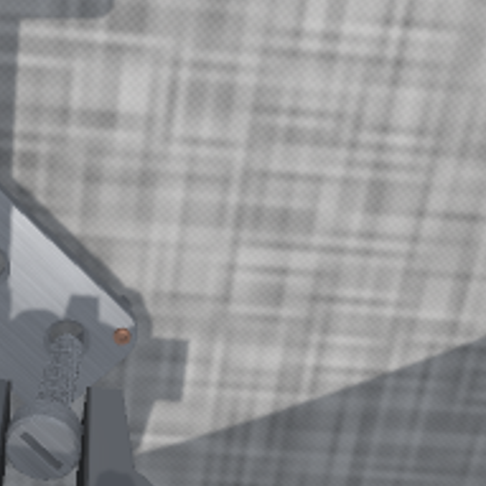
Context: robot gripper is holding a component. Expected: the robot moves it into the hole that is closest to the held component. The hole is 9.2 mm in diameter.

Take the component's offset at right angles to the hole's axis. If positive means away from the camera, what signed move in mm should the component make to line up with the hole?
+2.4 mm
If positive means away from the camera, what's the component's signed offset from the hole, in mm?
-2.4 mm
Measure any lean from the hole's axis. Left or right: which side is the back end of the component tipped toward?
Left
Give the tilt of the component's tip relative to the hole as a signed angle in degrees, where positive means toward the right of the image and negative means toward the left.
+6.7°
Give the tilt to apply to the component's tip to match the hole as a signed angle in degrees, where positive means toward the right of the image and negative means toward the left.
-6.7°
